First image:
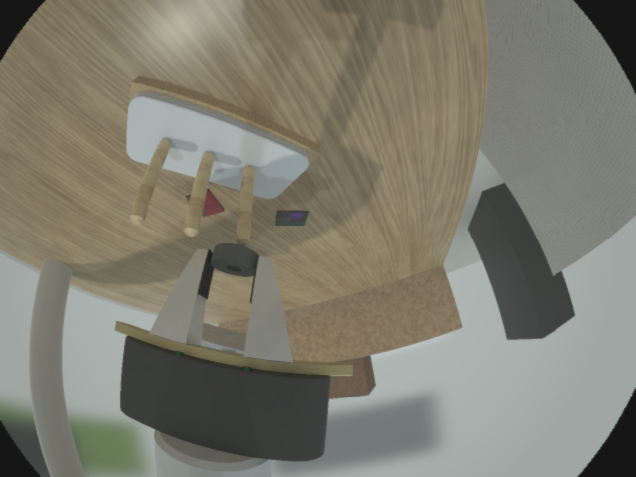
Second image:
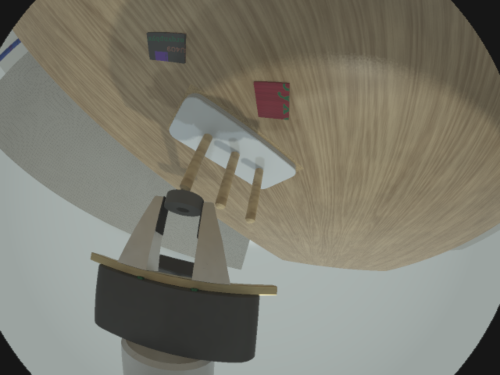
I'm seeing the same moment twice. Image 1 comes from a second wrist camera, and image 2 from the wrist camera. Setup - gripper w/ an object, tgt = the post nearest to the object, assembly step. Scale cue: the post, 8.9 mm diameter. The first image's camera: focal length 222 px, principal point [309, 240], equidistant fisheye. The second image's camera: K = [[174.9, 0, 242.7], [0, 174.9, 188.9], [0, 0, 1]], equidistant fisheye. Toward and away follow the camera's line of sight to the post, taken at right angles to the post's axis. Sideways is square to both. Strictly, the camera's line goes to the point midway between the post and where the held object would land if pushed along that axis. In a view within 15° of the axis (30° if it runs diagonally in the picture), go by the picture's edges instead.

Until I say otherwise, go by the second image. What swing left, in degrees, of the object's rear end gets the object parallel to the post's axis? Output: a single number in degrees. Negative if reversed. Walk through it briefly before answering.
Leading end at [185, 197]
10 mm back along its center line: [182, 211]
If it were straight, that would be at [180, 210]
The difference has a component of 2.1 px right
At about 1.43 px/mm, that's 2.1 / 1.43 = 1.5 mm
Its rear end leans asin(1.5 / 10) = 9° that way, so its leading end points left
Answer: 9

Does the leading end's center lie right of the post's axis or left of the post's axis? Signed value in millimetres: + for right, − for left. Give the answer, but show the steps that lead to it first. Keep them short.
Leading end at [185, 197], post at [184, 190]
Gap along the axis ≈ 5.4 mm
Pushed straight on, it lands at [187, 191]
Its miss has a component of 4.0 px right
Scale that way ≈ 1.36 px/mm
Offset = 4.0 / 1.36 = 2.9 mm
Answer: 2.9
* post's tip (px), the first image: [242, 245]
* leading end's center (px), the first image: [236, 253]
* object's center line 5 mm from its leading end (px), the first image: [235, 262]
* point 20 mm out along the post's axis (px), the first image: [241, 278]
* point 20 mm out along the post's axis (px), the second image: [174, 215]
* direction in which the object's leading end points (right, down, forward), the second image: [0.07, -0.89, 0.46]
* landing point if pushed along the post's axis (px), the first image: [237, 245]

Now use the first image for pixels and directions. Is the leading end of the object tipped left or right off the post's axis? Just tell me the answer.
right

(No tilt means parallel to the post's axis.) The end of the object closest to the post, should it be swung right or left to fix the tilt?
It should be swung left.
